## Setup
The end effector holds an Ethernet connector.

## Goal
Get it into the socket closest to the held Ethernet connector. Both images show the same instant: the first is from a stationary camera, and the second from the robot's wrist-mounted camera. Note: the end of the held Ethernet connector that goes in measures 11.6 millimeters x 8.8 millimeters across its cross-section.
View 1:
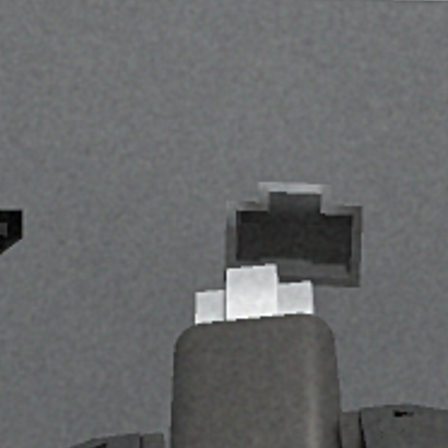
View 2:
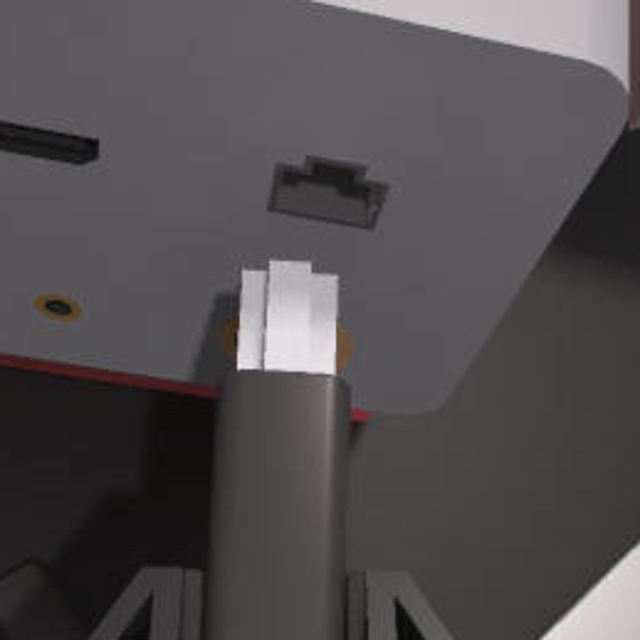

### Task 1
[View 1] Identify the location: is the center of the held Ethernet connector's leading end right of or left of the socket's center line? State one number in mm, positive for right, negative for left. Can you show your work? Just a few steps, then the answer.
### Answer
Tip at (257, 316), socket at (293, 244)
Gap along the axis ≈ 10.9 mm
Pushed straight in, it lands at (261, 277)
Its miss has a component of 28.6 px left
Scale that way ≈ 9.68 px/mm
Offset = 28.6 / 9.68 = 3.0 mm
=> -3.0

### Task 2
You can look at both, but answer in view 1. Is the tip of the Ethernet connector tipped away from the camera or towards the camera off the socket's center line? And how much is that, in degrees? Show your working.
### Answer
Tip at (257, 316)
30 mm back along its center line: (257, 432)
If it were straight, that would be at (244, 435)
The difference has a component of 3.4 px towards the camera
At about 9.76 px/mm, that's 3.4 / 9.76 = 0.3 mm
Its rear end leans asin(0.3 / 30) = 1° that way, so its tip points away from the camera
=> Away, 1°

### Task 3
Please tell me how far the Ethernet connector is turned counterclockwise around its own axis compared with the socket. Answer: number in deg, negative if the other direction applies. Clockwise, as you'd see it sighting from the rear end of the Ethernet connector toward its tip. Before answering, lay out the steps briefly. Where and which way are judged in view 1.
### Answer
Across its tip, its midline runs from (200, 321) to (314, 310)
Matched to the socket, that would run from (199, 314) to (314, 317)
So it's rolled about 8° counterclockwise
=> 8

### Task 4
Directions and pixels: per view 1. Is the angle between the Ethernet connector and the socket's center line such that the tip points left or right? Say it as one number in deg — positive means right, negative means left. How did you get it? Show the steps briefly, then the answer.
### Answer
Tip at (257, 316)
30 mm back along its center line: (257, 432)
If it were straight, that would be at (244, 435)
The difference has a component of 12.8 px right
At about 10.64 px/mm, that's 12.8 / 10.64 = 1.2 mm
Its rear end leans asin(1.2 / 30) = 2° that way, so its tip points left
=> -2

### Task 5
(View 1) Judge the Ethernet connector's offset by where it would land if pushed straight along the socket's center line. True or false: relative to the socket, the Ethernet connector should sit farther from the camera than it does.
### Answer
False

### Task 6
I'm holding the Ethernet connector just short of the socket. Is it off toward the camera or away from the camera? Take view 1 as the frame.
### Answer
It's off away from the camera.
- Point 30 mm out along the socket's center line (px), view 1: (283, 355)
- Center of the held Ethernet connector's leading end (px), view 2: (290, 287)
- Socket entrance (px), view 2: (327, 197)
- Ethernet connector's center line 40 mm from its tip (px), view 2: (275, 591)
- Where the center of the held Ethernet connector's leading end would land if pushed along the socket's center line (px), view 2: (297, 212)

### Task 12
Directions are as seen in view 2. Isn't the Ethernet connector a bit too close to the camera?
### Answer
No

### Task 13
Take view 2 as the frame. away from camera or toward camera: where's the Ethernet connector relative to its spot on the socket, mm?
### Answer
away from camera, 3.4 mm
